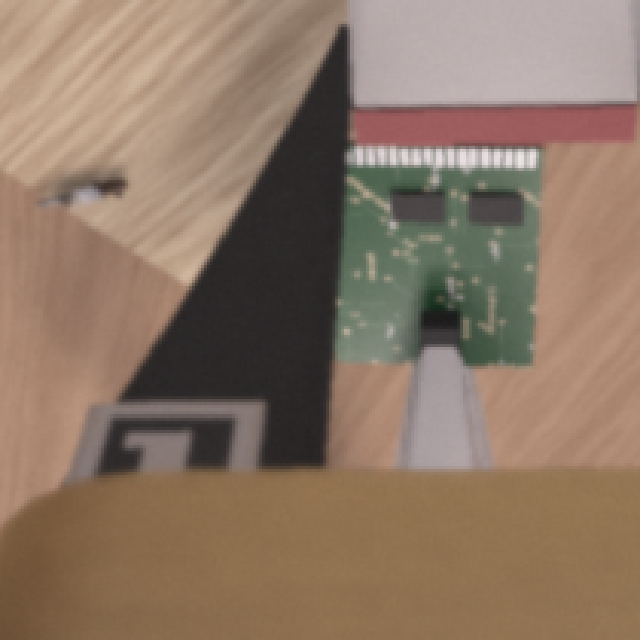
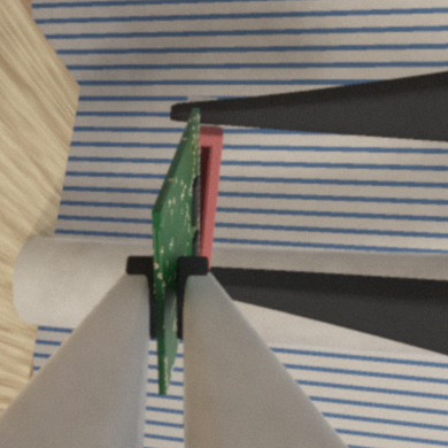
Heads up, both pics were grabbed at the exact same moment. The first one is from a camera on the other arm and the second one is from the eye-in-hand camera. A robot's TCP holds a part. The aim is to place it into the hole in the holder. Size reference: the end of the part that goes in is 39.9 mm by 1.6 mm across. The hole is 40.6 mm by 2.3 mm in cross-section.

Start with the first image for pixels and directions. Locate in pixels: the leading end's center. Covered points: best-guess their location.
[428, 144]
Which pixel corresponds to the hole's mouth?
[492, 133]
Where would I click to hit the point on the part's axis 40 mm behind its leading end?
[433, 306]
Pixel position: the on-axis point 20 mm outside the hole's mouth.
[490, 230]
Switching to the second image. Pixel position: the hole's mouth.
[198, 221]
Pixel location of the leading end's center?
[196, 186]
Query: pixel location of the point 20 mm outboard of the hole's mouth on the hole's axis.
[200, 258]
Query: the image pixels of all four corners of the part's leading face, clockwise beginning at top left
[193, 108], [199, 108], [199, 255], [193, 255]
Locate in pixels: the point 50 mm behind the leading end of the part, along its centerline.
[165, 292]
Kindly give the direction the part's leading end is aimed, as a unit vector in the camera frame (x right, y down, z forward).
[0.15, -0.51, 0.85]
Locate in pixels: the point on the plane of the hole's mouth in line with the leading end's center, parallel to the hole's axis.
[196, 181]
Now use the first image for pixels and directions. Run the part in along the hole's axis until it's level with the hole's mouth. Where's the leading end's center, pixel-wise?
[427, 130]
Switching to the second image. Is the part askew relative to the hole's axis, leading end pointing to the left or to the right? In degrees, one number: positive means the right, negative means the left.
8
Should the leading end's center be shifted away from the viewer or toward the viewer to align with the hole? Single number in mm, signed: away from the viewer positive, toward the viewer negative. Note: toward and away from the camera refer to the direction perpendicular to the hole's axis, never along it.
11.1
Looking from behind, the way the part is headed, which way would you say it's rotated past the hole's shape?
Counterclockwise.
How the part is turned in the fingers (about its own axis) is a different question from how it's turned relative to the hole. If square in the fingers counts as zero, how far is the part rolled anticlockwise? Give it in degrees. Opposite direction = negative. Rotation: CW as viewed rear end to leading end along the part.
1
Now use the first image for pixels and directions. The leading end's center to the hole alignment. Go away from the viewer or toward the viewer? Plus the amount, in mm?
Toward, 1.0 mm
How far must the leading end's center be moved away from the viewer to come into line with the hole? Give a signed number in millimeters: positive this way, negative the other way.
-1.0
